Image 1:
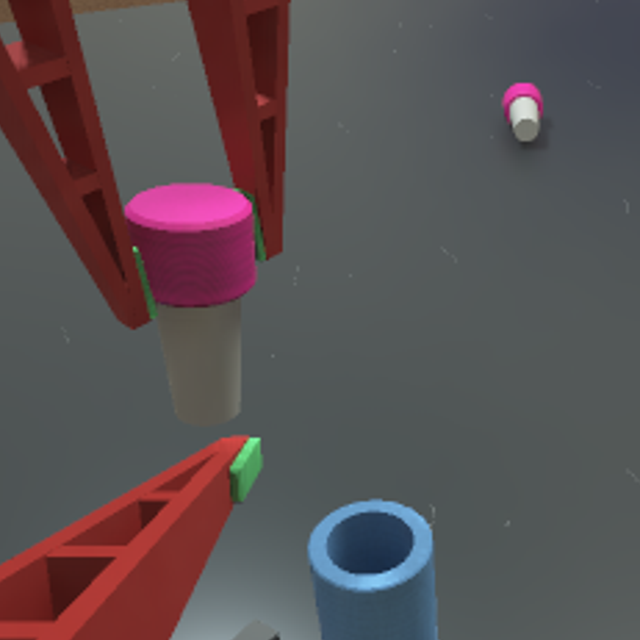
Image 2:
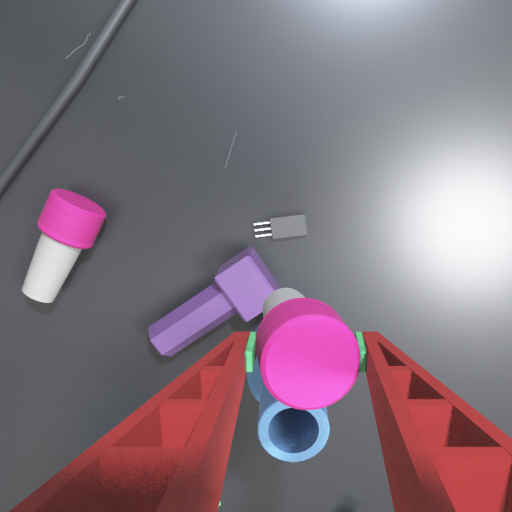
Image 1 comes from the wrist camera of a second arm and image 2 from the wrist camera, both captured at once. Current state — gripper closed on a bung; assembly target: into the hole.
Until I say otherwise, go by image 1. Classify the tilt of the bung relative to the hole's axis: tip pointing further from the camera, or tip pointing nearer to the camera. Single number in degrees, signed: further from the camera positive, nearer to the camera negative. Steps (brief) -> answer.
Tip at [207, 408]
30 mm back along its center line: [195, 272]
If it were straight, that would be at [178, 279]
The difference has a component of 5.8 px further from the camera
At about 2.62 px/mm, that's 5.8 / 2.62 = 2.2 mm
Its rear end leans asin(2.2 / 30) = 4° that way, so its tip points nearer to the camera
Answer: -4
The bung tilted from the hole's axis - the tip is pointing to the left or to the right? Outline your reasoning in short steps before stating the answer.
Tip at [207, 408]
30 mm back along its center line: [195, 272]
If it were straight, that would be at [178, 279]
The difference has a component of 17.6 px to the right
At about 5.58 px/mm, that's 17.6 / 5.58 = 3.2 mm
Its rear end leans asin(3.2 / 30) = 6° that way, so its tip points to the left
Answer: Left
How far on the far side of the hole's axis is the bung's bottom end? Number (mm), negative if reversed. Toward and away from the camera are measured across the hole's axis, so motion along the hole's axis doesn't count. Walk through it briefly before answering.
Image 1: tip at [207, 408], hole at [370, 542]
Image 2: tip at [285, 309], hole at [293, 430]
Let g be the gap along the axis, d the offset away from image 1's camera, and s the offset to the right in image 1
s ≈ -26.2 mm
In image 1 it looks 30.7 mm out along the axis: 0.7 g + 0.71 d + 0.07 s = 30.7
In image 2 it looks -33.9 mm out along the axis: 0.47 g - 0.72 d + 0.51 s = -33.9
Solving: g = 10.6 mm, d = 35.4 mm
Answer: 35.4
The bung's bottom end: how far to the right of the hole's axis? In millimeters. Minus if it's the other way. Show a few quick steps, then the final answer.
Tip at [207, 408], hole at [370, 542]
Gap along the axis ≈ 10.7 mm
Pushed straight in, it lands at [217, 448]
Its miss has a component of 134.0 px to the left
Scale that way ≈ 5.12 px/mm
Offset = 134.0 / 5.12 = 26.2 mm
Answer: -26.2
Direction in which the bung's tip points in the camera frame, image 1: [-0.06, 0.84, 0.54]
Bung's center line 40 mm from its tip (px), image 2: [309, 359]
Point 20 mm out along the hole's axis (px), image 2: [294, 463]
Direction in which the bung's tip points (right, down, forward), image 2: [-0.17, -0.29, 0.94]
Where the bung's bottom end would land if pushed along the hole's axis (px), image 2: [285, 299]
